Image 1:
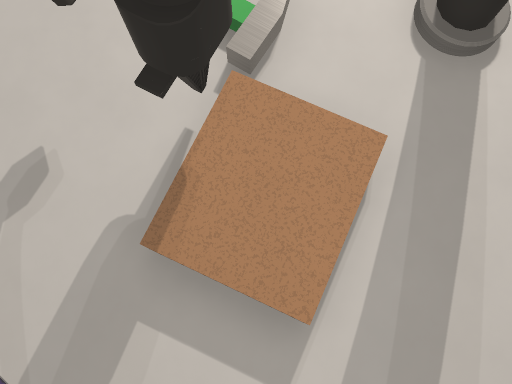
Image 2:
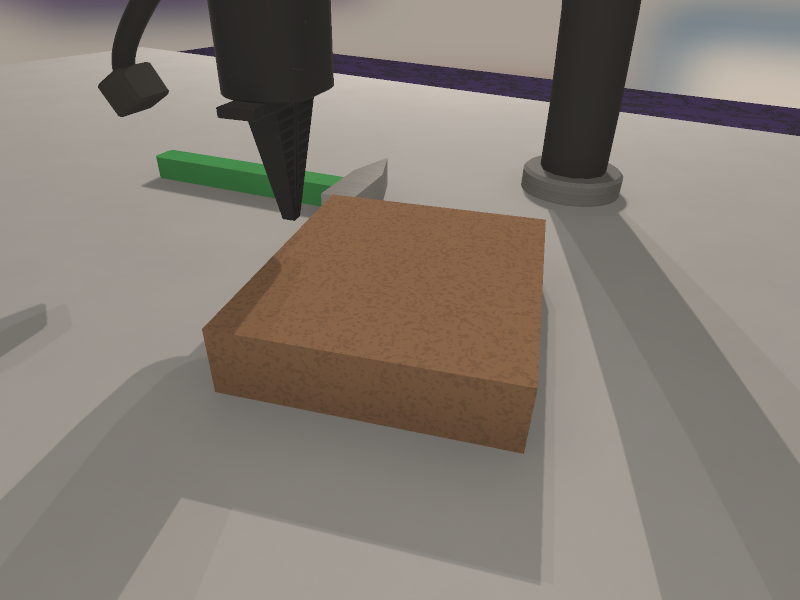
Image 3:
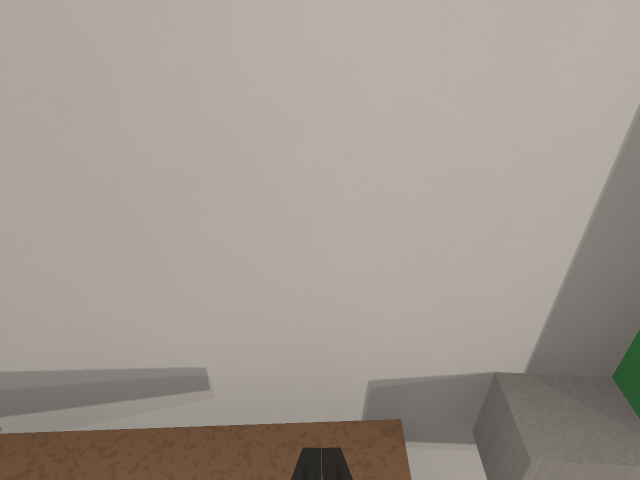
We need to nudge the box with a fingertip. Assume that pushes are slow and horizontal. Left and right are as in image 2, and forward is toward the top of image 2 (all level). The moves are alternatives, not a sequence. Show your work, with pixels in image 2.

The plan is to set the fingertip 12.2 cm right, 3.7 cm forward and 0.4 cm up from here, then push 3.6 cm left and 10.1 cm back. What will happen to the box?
Center of mass: (405, 292)
Path: (462, 197) to (417, 259)
The line of the push goes through the center of mass.
That leaves almost no lever to turn it.
Answer: It slides along with almost no turn.

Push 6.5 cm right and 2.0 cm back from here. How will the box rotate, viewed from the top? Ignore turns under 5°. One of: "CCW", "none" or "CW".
Center of mass: (405, 292)
Path: (291, 217) to (384, 231)
Looking along the push, its line passes 5.8 cm left of the center of mass.
Pushing on the left turns it clockwise.
Answer: CW
